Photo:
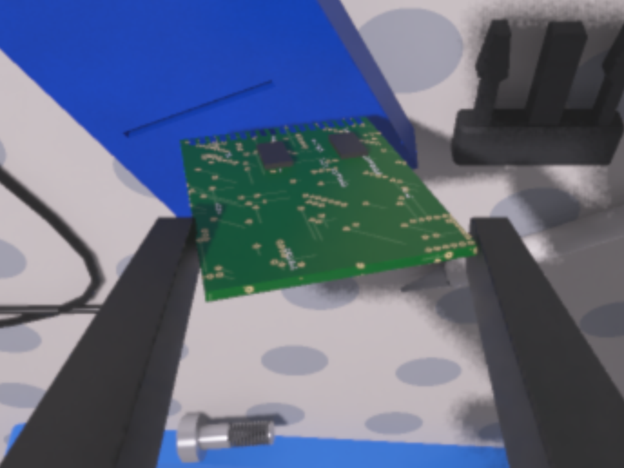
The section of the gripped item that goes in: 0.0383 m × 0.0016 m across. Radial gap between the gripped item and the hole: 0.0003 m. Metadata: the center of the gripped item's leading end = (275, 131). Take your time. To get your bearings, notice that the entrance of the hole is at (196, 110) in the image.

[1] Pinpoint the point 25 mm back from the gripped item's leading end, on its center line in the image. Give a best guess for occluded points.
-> (300, 181)
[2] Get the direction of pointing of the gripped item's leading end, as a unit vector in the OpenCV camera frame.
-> [-0.25, -0.33, 0.91]
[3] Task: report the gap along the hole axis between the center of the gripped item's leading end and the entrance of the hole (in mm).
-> 12
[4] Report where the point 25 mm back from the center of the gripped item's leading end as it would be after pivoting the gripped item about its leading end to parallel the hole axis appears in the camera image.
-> (268, 233)
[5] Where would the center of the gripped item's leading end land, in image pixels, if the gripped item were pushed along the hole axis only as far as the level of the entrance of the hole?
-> (278, 89)
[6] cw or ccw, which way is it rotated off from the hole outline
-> cw
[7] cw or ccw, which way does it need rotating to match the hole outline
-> ccw
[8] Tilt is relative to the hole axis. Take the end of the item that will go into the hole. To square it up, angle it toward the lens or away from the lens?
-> Toward the lens
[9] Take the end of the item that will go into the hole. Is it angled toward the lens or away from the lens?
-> Away from the lens
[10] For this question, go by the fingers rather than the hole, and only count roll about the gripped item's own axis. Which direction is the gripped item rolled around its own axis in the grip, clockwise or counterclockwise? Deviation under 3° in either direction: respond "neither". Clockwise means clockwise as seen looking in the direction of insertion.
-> neither
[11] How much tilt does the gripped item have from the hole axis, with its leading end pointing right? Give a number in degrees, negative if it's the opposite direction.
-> -9
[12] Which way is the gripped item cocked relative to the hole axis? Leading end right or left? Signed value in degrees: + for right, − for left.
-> -9
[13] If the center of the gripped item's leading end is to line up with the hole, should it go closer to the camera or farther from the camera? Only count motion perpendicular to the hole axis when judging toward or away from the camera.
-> farther
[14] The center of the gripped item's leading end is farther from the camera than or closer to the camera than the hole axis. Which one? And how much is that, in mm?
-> 10 mm closer
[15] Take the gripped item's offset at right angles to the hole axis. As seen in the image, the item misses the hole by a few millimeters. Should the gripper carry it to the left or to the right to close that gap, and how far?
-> To the left, 17 mm
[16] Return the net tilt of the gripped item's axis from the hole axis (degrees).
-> 30
